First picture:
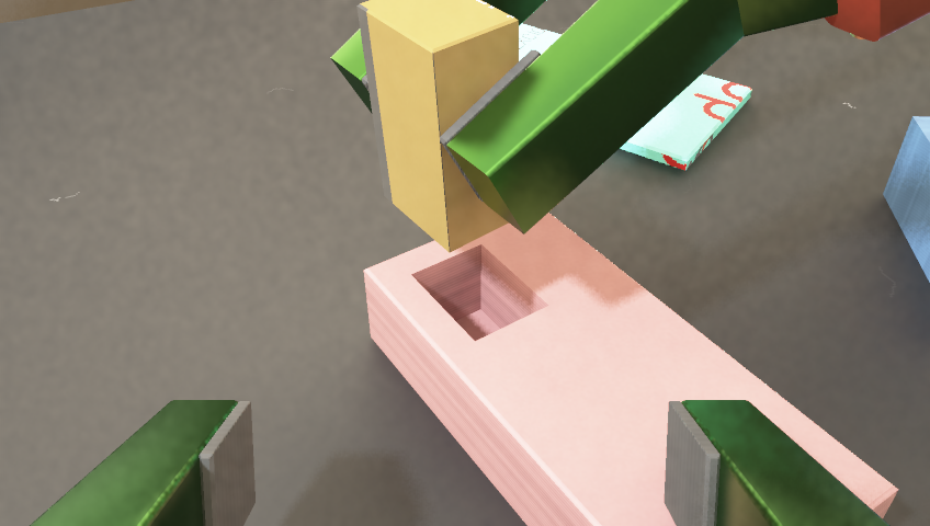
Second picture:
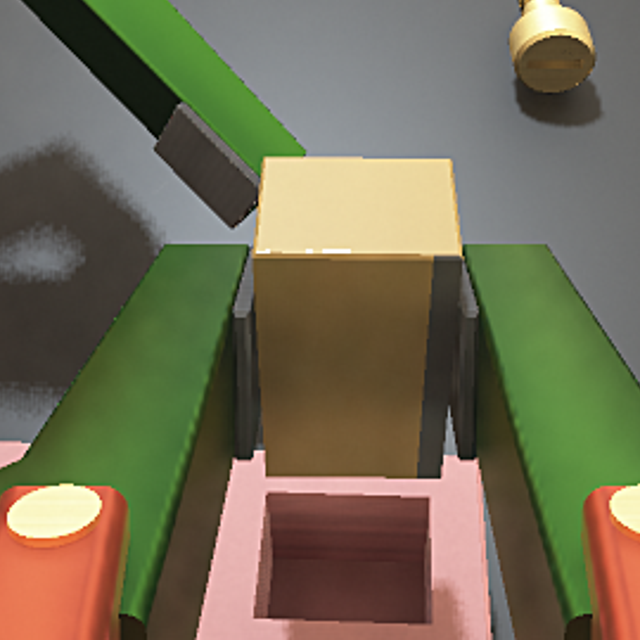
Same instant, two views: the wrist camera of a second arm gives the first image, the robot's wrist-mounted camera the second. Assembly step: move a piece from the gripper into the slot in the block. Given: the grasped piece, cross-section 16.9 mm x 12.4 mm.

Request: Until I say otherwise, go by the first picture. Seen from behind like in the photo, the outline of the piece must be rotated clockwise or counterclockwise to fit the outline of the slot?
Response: clockwise
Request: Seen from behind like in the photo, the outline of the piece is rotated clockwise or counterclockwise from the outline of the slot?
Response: counterclockwise
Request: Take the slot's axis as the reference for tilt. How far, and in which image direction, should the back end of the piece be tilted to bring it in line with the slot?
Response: 3° to the right
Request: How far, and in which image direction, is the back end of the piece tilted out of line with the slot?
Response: 3° to the left
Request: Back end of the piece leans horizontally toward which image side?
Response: Left
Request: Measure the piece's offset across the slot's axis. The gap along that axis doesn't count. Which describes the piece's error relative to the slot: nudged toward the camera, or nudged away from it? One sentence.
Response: It's nudged toward the camera.
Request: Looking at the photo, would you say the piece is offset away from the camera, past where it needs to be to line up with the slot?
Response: No
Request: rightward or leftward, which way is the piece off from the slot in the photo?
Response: leftward
